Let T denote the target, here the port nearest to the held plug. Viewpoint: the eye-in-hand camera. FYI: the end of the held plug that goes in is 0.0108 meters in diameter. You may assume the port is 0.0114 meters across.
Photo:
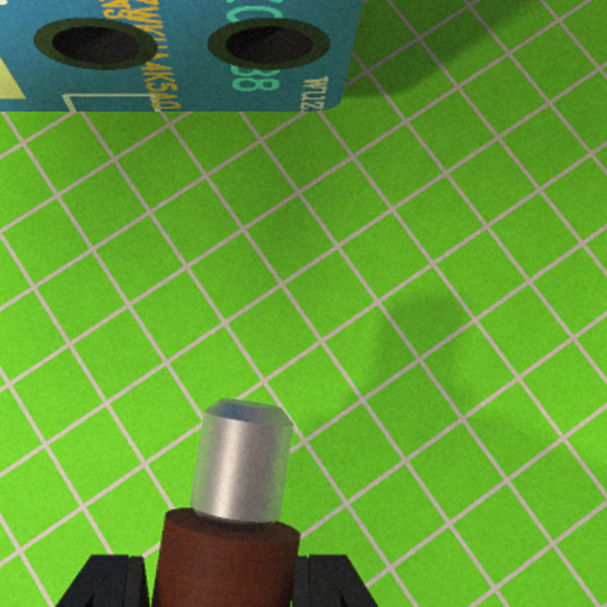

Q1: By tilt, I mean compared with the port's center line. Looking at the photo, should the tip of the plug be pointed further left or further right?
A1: It should be pointed further left.
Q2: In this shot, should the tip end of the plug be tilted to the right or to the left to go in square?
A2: It should be tilted to the left.
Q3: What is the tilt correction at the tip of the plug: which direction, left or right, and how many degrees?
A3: Left, 9°
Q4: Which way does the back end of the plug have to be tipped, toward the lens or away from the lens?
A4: Toward the lens
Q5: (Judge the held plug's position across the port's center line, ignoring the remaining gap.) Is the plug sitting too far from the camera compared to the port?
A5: Yes
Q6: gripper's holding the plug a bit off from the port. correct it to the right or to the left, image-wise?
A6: to the right
